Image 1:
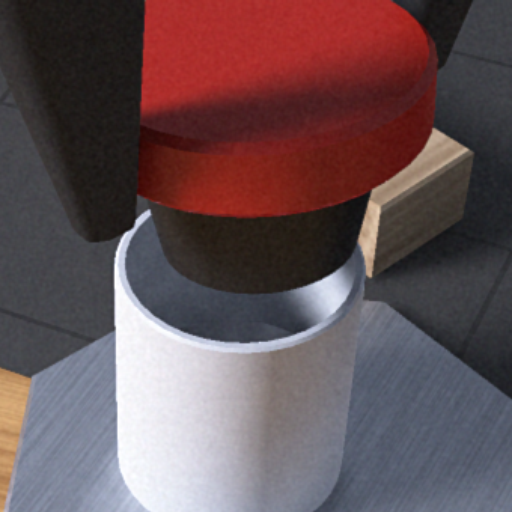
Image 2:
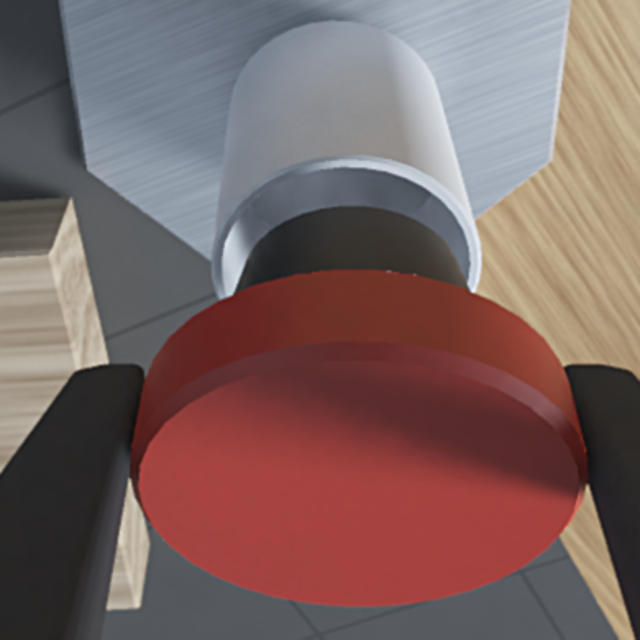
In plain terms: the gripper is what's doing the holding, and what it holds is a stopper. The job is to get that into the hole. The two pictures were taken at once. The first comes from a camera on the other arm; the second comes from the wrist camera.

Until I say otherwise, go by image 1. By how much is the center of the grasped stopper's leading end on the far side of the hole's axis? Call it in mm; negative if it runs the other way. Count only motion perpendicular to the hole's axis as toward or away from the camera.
-2.6

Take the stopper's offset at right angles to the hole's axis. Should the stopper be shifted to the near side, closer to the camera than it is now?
No

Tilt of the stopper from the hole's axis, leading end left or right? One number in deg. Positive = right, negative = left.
4

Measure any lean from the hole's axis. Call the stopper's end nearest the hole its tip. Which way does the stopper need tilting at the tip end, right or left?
Left

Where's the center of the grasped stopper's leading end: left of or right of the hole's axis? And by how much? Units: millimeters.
2.2 mm right

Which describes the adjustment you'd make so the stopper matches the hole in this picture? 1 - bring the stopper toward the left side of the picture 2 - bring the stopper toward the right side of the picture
1

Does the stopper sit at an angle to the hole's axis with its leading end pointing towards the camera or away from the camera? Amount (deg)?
7 degrees towards

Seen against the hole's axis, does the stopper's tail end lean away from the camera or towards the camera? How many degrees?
7 degrees away
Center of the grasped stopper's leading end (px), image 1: [259, 236]
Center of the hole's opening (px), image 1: [239, 262]
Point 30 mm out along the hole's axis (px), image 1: [250, 59]
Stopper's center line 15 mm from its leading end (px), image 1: [257, 127]
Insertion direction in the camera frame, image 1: [0.02, 0.62, 0.78]
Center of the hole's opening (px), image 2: [346, 270]
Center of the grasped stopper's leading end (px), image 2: [351, 285]
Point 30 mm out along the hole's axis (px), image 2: [362, 494]
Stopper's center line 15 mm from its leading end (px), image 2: [354, 406]
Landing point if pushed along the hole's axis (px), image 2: [348, 247]
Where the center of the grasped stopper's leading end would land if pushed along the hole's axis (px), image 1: [256, 277]

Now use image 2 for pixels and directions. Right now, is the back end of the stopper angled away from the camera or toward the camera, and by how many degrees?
Away from the camera, 8 degrees

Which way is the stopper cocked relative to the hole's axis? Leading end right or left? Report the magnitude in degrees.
2 degrees right

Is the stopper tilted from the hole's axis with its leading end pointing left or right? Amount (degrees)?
2 degrees right

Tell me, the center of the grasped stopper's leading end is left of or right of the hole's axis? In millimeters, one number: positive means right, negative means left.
0.4
